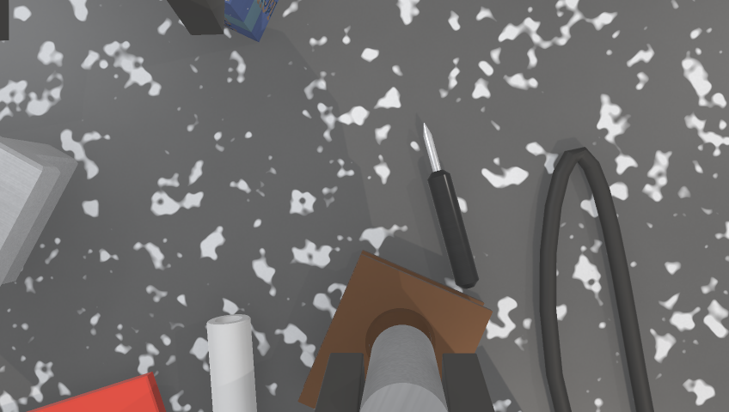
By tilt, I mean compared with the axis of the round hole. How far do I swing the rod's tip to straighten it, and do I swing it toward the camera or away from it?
2°, toward the camera

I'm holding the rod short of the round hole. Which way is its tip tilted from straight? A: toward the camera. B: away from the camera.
B

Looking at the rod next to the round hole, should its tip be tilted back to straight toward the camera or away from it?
Its tip should be tilted back toward the camera.

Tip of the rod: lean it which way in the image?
Left

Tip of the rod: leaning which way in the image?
Right

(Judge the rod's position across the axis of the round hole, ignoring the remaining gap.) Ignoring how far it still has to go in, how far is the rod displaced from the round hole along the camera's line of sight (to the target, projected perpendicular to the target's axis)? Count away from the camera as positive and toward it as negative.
+2 mm
